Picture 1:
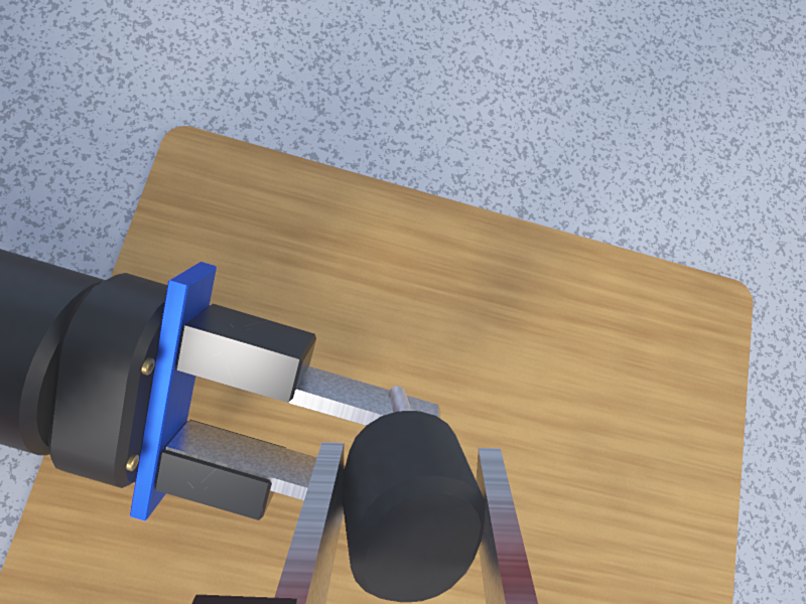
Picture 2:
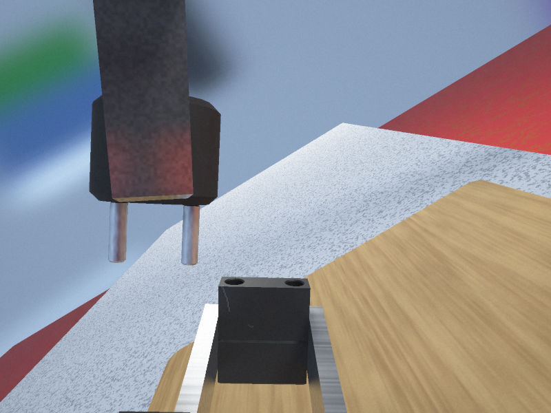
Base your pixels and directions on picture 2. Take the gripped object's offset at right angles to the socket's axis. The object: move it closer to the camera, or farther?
Farther
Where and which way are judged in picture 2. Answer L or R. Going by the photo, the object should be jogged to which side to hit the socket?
R
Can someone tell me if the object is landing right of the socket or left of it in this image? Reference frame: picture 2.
It's landing left of it.
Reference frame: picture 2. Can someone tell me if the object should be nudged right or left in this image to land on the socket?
It should be nudged right.
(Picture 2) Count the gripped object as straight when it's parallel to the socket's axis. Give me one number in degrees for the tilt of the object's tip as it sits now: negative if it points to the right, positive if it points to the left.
+2°
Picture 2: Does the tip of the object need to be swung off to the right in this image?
Yes.
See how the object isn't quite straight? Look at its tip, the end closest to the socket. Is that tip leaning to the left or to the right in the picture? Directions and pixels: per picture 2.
Left
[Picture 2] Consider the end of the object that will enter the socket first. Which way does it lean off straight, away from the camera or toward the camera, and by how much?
Toward the camera, 7°
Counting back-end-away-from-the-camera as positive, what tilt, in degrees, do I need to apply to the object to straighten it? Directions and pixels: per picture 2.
-7 degrees
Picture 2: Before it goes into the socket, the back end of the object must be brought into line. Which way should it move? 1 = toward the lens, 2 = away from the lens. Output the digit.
1
